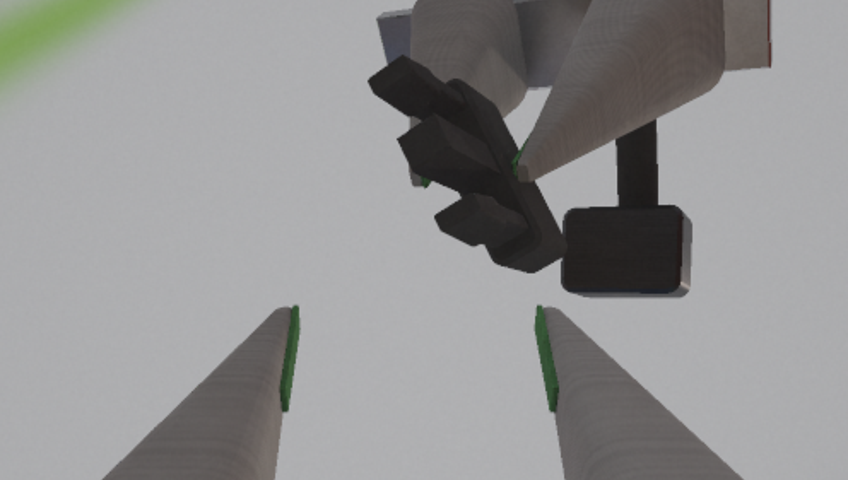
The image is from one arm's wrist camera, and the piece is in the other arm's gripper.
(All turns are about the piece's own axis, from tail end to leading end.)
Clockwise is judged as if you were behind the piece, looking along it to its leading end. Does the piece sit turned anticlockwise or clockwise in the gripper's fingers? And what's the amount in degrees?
29 degrees clockwise

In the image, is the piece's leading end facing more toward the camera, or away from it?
Toward

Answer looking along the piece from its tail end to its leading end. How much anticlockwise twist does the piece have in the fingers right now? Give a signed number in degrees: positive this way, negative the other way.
-29
